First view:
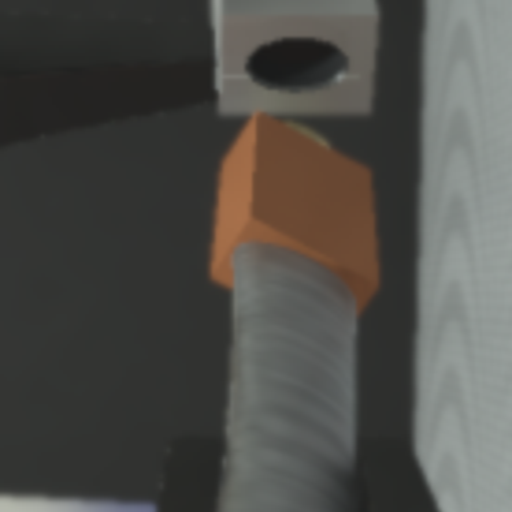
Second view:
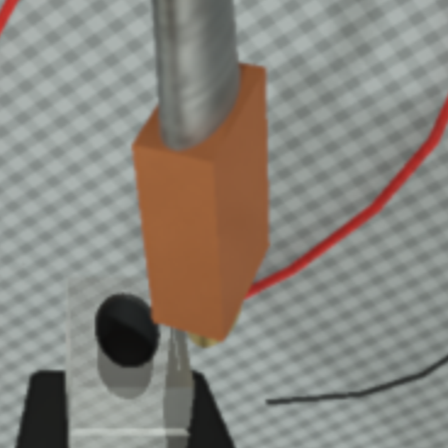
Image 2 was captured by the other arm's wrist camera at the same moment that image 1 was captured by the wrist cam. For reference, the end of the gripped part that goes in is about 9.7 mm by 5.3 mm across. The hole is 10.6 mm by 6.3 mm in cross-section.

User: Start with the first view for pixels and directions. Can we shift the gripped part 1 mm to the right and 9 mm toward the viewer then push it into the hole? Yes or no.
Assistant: No. Tilt the gripped part's back end 3.4° to the right and 9.3° away from the viewer, pivoting on its leading end. Roll it 28.3° anticlockwise, as seen from its back end. Then make that move, and slide it straight in.
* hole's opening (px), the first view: (297,65)
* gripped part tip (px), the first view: (296,146)
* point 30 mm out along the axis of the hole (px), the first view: (320,232)
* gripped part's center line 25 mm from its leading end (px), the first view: (295,256)
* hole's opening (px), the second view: (127,328)
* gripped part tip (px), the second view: (215,315)
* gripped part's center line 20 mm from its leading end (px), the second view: (205,182)
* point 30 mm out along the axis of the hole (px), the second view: (143,101)
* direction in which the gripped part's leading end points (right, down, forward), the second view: [0.15, 0.76, 0.63]
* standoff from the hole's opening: 2 mm
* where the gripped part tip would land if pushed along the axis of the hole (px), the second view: (213,327)
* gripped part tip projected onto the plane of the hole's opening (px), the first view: (295,136)
